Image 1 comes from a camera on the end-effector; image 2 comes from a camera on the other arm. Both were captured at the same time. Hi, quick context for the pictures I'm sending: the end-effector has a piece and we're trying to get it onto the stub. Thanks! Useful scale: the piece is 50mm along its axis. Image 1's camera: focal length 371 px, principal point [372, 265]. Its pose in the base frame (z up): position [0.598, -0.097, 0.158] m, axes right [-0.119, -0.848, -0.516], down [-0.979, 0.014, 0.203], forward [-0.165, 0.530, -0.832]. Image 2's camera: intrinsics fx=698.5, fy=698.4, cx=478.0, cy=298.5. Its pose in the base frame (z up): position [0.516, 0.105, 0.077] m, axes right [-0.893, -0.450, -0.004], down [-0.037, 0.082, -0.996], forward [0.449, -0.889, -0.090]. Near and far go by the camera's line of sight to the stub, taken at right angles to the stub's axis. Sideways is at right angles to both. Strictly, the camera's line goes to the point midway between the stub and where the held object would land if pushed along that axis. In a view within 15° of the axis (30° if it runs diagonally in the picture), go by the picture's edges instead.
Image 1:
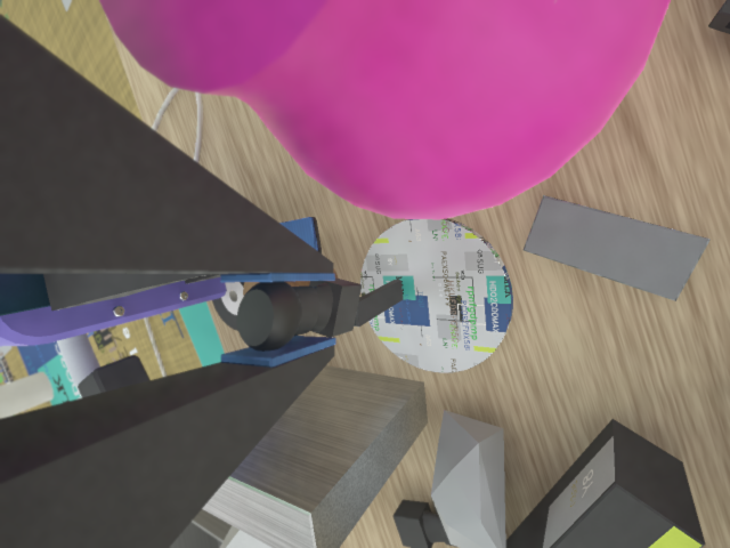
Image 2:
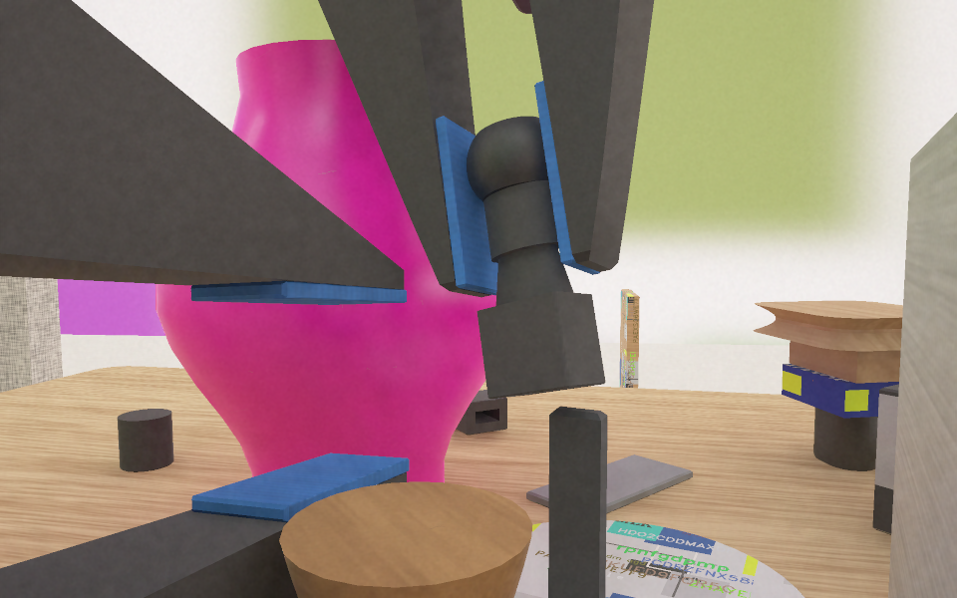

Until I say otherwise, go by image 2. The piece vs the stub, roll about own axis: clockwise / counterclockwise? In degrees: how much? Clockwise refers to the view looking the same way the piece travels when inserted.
clockwise, 13.5°
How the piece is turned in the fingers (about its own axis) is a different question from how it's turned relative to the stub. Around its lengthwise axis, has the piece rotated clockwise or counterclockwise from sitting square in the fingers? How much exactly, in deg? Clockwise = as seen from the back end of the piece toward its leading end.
clockwise, 13.5°
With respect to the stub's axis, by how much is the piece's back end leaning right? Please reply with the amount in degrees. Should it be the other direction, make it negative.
-8.8
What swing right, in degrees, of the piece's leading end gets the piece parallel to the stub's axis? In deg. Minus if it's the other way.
-8.8
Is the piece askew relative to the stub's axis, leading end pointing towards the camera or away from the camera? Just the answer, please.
towards
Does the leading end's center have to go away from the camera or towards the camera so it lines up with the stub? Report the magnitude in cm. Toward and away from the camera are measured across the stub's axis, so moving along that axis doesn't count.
towards, 0.06 cm
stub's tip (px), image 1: [352, 315]
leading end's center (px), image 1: [343, 303]
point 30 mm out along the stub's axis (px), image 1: [300, 344]
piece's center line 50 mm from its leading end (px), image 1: [255, 317]
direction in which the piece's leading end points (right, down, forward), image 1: [0.38, 0.02, 0.92]
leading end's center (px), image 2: [546, 391]
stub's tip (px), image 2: [578, 409]
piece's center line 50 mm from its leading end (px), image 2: [509, 132]
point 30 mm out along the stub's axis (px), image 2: [580, 242]
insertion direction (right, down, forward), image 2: [0.00, 1.00, 0.09]
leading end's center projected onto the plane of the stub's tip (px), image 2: [546, 407]
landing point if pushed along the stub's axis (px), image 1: [347, 301]
